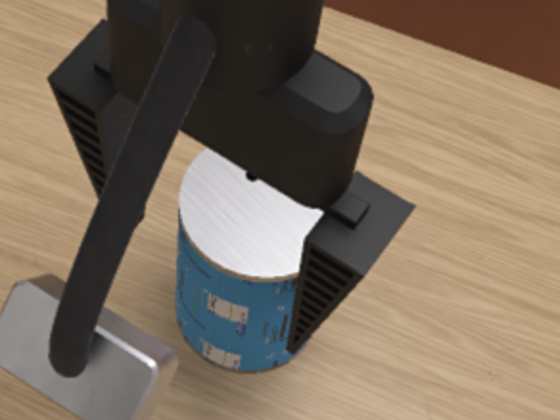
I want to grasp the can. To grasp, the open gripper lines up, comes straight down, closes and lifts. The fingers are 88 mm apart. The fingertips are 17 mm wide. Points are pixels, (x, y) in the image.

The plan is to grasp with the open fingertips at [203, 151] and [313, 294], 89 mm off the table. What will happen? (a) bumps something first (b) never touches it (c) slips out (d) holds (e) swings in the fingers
d
